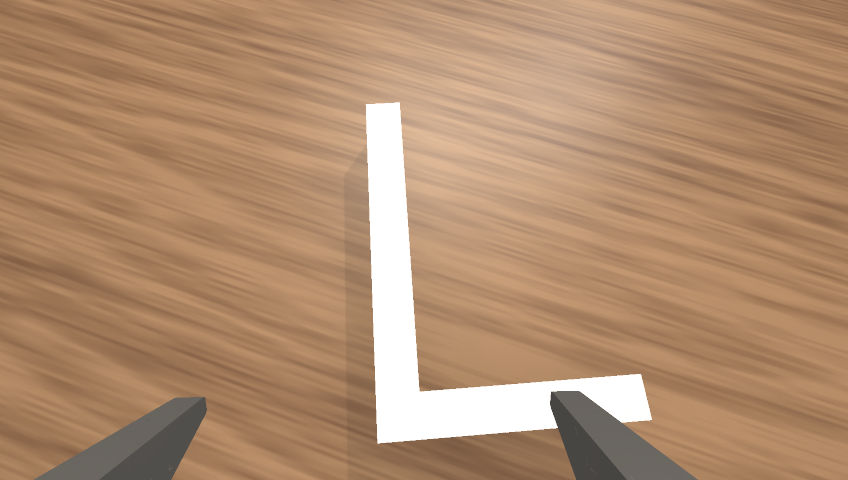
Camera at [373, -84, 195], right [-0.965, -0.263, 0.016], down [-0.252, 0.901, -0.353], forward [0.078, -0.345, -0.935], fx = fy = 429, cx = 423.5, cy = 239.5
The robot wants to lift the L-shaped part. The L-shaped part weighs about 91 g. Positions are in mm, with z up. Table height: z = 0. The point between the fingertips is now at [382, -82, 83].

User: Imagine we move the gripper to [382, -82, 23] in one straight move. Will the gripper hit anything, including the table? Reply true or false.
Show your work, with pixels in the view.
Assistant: Path of the gripper's tip: [379, 400] to [392, 401]
Height above the table: 83 mm to 23 mm
After 55 mm, a finger hits the L-shaped part at [506, 403].
Answer: true
